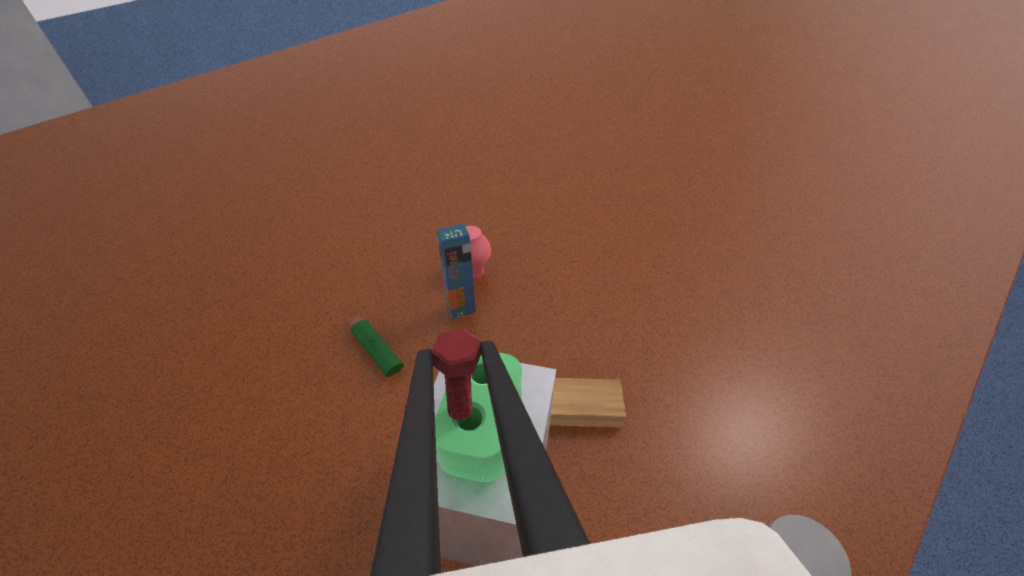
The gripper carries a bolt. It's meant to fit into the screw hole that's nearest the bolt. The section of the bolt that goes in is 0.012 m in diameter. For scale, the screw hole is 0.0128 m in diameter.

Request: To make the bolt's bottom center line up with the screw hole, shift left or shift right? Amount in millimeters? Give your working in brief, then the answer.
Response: Bottom at [459, 410], screw hole at [469, 416]
Gap along the axis ≈ 2.1 mm
Pushed straight in, it lands at [460, 412]
Its miss has a component of 8.3 px left
Scale that way ≈ 2.07 px/mm
Offset = 8.3 / 2.07 = 4.0 mm
=> 4.0 mm right
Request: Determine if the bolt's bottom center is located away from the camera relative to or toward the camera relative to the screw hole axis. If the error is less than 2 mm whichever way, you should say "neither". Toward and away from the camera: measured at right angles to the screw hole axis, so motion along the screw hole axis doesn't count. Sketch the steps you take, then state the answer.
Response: Bottom at [459, 410], screw hole at [469, 416]
Gap along the axis ≈ 2.1 mm
Pushed straight in, it lands at [460, 412]
Its miss has a component of 5.2 px away from the camera
Scale that way ≈ 1.85 px/mm
Offset = 5.2 / 1.85 = 2.8 mm
=> Away
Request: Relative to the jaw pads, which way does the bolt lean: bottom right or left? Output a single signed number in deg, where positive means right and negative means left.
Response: -2
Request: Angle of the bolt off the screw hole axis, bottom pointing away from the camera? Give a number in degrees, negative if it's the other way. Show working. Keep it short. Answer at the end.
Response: If it were straight, the bolt would be seen about 30° from end-on
It's seen about 35° from end-on
Its rear end leans 35 - 30 = 5° away from the camera, so its bottom points toward the camera
=> -5
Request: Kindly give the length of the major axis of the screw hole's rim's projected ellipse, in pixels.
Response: 26
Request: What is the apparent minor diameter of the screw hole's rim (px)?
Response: 24
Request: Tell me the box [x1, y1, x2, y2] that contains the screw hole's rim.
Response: [455, 404, 482, 428]
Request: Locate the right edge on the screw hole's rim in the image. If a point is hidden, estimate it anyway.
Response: [482, 414]
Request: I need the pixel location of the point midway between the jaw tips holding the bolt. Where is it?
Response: [456, 349]
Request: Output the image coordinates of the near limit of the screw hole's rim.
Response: [470, 428]
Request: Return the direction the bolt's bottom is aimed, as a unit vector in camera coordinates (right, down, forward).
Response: [-0.04, 0.76, 0.65]
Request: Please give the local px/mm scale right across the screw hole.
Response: 2.1
